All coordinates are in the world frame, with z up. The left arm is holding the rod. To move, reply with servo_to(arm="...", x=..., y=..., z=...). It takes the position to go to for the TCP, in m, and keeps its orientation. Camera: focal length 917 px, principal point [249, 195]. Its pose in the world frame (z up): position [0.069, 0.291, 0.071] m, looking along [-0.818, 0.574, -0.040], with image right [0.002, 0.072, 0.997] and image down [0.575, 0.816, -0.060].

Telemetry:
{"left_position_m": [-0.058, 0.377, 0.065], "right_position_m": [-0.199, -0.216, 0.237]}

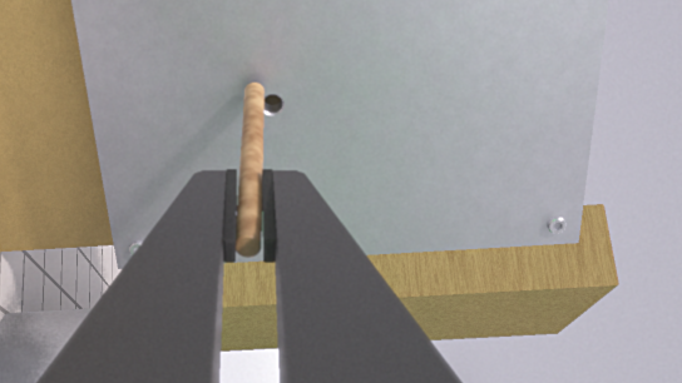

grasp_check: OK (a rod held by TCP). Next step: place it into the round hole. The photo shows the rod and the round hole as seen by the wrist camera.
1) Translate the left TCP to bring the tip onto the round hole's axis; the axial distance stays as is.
servo_to(arm="left", x=-0.058, y=0.381, z=0.069)
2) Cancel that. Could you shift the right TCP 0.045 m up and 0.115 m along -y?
servo_to(arm="right", x=-0.199, y=-0.331, z=0.282)
